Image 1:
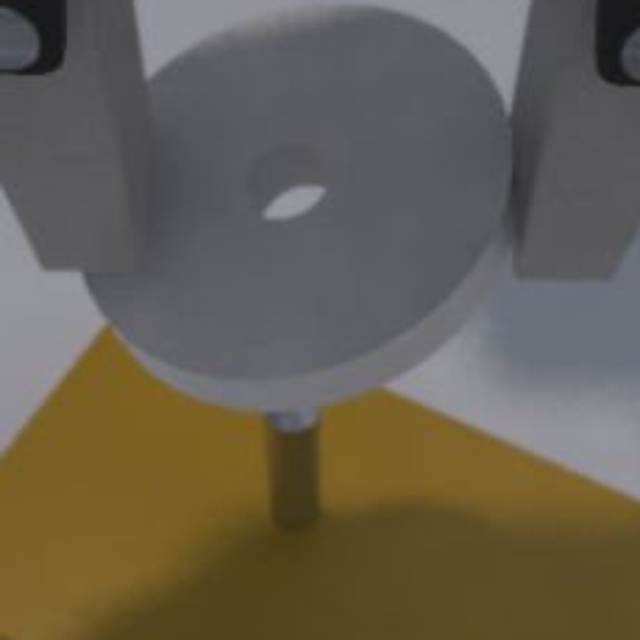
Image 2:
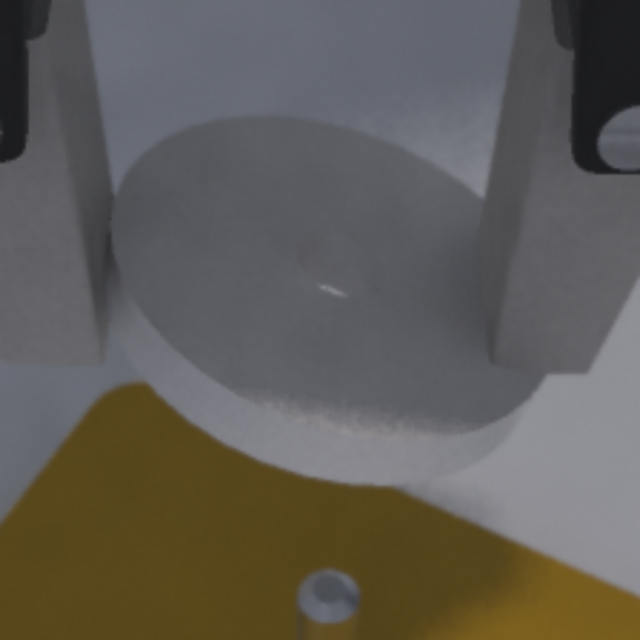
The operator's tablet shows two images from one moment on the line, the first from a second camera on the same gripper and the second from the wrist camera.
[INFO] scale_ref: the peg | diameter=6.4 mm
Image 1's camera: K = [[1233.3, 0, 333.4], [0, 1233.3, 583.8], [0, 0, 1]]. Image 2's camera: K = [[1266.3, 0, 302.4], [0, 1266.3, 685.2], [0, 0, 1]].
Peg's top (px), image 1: (291, 399)
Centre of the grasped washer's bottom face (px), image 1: (302, 221)
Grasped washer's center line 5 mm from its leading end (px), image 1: (286, 182)
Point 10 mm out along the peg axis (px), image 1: (290, 341)
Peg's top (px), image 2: (329, 589)
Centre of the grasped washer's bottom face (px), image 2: (324, 315)
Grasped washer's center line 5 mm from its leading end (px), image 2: (341, 266)
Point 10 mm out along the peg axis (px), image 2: (332, 535)
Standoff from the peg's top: 33 mm
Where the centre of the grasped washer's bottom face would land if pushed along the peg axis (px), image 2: (314, 539)
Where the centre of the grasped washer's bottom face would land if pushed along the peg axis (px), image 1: (304, 445)

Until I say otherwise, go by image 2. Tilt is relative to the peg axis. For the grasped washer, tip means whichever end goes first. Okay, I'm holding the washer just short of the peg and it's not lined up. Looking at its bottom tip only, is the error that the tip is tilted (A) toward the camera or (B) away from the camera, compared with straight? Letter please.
A

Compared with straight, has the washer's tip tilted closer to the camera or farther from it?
Closer to the camera.

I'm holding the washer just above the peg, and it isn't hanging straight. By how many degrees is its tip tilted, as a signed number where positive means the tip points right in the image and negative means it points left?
-14°

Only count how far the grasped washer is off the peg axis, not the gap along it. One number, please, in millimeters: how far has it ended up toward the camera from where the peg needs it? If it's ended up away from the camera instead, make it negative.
-6 mm

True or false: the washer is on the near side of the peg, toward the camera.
False
